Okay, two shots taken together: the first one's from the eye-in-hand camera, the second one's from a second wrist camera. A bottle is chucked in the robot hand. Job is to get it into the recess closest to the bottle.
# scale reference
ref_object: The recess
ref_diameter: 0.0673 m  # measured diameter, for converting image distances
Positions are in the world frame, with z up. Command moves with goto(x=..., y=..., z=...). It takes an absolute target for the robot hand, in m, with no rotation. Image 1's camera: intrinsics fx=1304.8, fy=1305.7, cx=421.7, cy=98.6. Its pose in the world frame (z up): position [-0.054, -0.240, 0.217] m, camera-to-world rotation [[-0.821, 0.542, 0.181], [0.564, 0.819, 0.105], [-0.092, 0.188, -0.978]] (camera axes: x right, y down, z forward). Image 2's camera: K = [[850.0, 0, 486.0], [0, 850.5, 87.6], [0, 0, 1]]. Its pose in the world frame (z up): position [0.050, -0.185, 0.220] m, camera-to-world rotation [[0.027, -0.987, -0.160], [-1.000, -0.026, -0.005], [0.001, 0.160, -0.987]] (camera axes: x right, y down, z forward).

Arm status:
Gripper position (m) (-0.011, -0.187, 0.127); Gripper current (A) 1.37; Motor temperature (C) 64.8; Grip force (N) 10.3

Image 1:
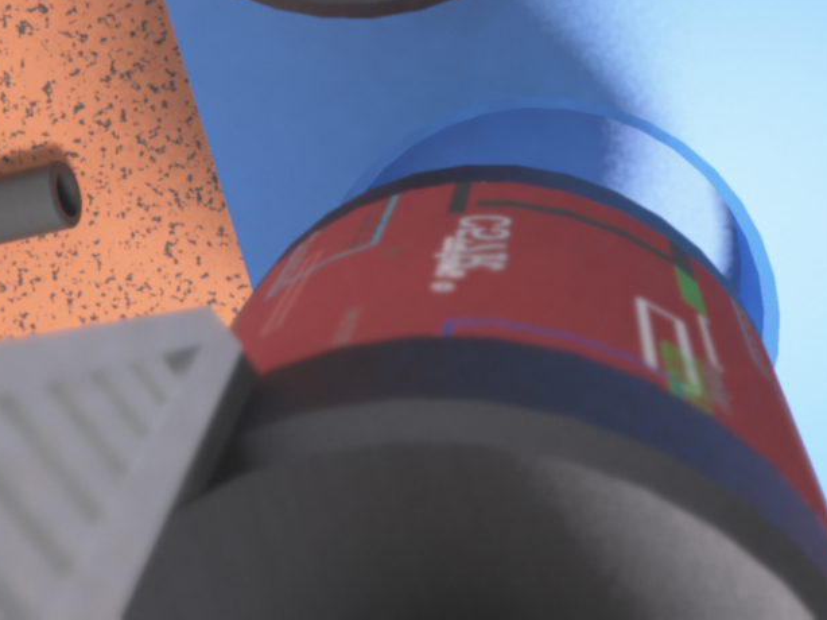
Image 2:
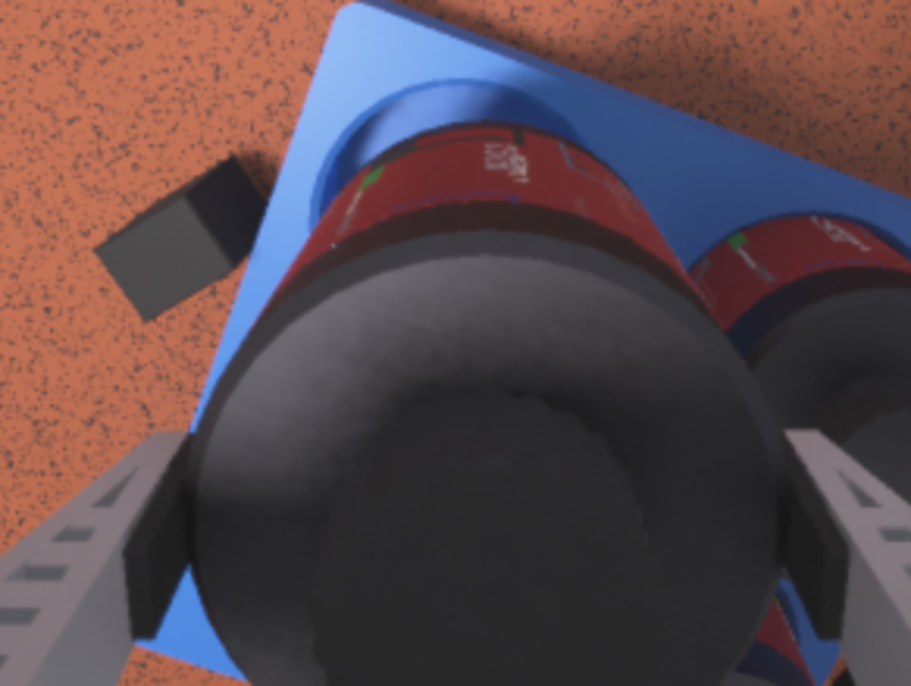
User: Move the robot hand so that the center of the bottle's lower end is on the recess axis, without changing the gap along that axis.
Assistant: goto(x=-0.013, y=-0.181, z=0.127)
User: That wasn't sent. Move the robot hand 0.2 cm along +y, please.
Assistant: goto(x=-0.011, y=-0.185, z=0.127)
